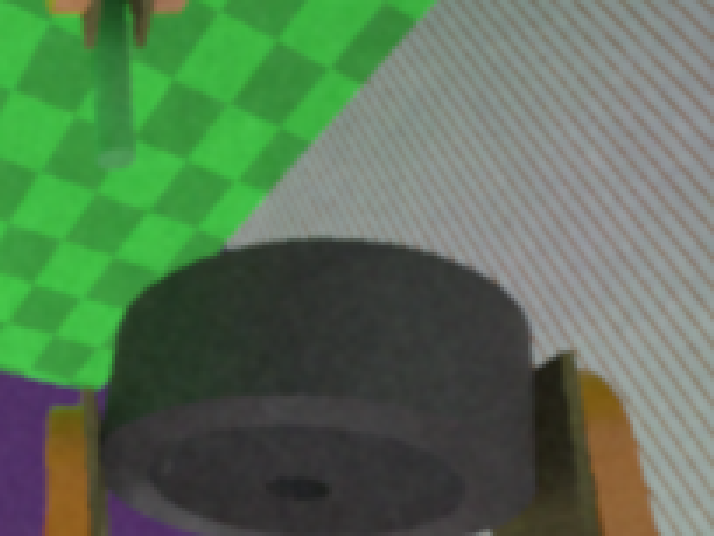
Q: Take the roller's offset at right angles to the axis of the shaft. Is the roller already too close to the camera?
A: Yes

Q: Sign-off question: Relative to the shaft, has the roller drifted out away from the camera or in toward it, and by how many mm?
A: In toward the camera, 3 mm

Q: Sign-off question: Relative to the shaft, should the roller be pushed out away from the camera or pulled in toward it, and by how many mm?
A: Out away from the camera, 3 mm

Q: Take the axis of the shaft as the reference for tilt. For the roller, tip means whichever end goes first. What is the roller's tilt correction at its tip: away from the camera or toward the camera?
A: The tip needs 14° toward the camera.

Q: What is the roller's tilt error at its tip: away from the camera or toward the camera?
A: The tip is off by 14° away from the camera.

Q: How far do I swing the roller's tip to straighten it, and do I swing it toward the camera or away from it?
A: 14°, toward the camera

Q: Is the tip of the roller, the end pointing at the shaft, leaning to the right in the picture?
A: Yes

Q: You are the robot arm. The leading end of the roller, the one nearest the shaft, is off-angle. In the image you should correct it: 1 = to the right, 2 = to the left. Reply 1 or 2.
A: 2

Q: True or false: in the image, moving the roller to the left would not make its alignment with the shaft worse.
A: True

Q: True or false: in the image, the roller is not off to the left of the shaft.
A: True
